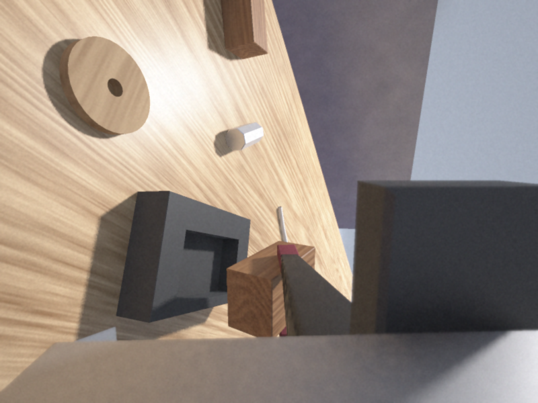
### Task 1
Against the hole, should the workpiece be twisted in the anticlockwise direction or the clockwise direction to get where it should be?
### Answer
clockwise
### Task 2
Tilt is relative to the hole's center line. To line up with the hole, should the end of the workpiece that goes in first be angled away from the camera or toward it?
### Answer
toward
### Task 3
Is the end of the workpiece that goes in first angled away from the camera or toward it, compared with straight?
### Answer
away
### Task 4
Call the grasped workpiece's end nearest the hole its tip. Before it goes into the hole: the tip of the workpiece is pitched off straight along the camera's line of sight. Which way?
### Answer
Away from the lens
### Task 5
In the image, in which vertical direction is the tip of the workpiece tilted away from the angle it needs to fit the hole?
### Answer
Up
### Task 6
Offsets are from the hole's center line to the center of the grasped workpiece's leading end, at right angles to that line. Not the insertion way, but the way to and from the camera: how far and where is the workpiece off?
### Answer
2 mm too far from the camera
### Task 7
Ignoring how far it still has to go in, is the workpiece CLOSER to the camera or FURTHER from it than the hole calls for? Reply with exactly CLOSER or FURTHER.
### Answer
FURTHER
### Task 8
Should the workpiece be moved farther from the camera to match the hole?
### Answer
No
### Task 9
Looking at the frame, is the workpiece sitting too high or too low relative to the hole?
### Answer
Too low
